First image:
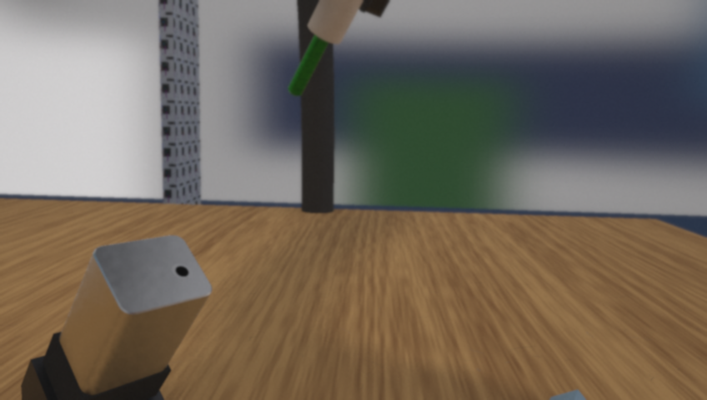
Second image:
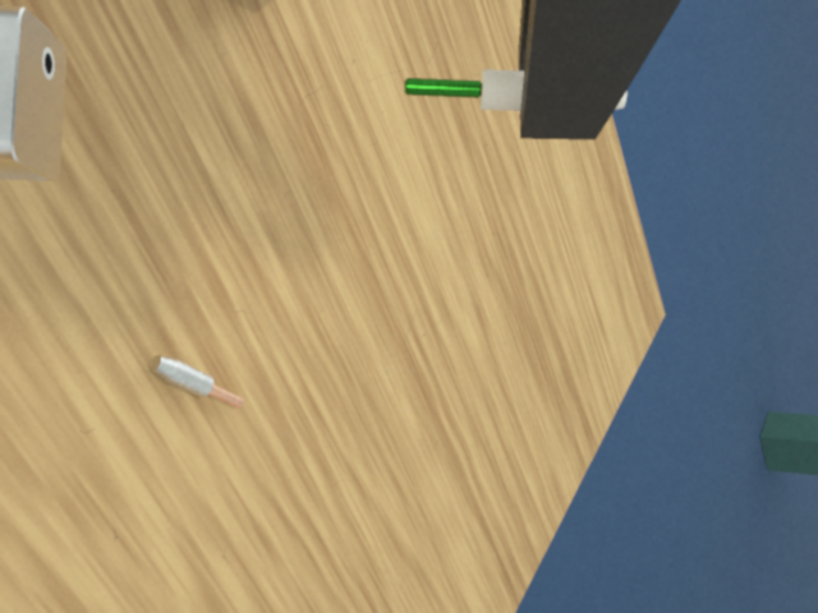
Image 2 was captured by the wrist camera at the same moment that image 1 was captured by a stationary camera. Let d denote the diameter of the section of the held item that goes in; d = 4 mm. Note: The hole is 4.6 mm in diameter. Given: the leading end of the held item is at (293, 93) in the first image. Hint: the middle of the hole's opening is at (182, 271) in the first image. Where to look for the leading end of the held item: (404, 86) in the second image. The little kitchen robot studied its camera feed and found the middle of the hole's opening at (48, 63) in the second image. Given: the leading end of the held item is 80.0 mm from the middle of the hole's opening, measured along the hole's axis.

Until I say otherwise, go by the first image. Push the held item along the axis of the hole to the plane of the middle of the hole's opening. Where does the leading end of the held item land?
(188, 281)

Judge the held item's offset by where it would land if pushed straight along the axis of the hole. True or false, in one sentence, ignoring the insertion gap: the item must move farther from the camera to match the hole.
True, it must move farther from the camera.

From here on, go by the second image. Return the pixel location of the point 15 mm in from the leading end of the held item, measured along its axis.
(468, 88)

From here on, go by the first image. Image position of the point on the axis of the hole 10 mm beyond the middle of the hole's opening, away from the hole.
(192, 252)

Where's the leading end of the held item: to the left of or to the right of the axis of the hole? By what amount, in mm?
3.4 mm right

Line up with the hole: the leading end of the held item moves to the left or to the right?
Left

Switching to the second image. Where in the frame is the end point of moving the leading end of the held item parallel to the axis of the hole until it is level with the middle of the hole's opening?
(55, 70)

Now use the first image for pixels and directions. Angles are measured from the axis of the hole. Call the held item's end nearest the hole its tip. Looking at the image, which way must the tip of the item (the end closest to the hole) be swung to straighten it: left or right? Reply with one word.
left

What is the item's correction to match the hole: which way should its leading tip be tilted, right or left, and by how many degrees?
Left, 2 degrees

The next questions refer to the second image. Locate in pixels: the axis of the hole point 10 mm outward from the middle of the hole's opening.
(93, 65)

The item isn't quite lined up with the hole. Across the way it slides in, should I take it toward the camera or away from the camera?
toward

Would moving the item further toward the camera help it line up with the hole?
Yes
